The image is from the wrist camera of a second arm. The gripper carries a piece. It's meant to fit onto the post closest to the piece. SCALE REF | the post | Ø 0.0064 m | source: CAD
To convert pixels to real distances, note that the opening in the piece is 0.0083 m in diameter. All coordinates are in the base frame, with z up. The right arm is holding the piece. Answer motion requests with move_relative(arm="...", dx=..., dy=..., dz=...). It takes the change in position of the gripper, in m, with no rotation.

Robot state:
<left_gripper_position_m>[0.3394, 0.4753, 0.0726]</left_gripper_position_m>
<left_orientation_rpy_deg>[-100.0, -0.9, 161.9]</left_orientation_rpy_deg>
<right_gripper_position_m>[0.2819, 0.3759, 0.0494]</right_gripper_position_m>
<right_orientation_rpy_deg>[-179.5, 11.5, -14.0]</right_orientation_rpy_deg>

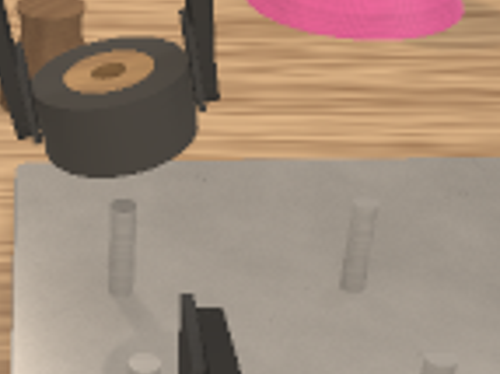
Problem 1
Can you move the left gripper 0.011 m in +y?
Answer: move_relative(arm="left", dx=0.0000, dy=0.0110, dz=0.0000)
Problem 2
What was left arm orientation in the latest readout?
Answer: [-100.0, -0.9, 161.9]
